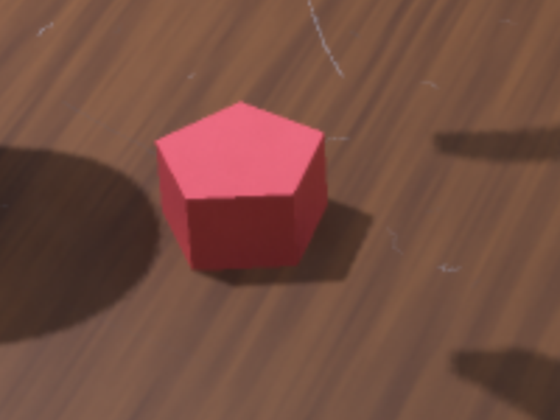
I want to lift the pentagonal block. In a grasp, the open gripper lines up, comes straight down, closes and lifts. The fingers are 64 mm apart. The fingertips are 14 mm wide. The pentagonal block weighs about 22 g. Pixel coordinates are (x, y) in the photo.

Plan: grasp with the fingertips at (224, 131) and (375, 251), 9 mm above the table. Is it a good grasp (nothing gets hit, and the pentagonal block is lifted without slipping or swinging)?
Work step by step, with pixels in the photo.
Way in: clear.
The fingers overlap it by 13 mm from their tips.
Width at the pads: 33 mm
Once gripped, the pads press on it about 20° from head-on.
Weight: about 22 g
Center of mass: (242, 188), 12 mm horizontally from the middle of where it's gripped
The pads can hold that.
Answer: Yes.
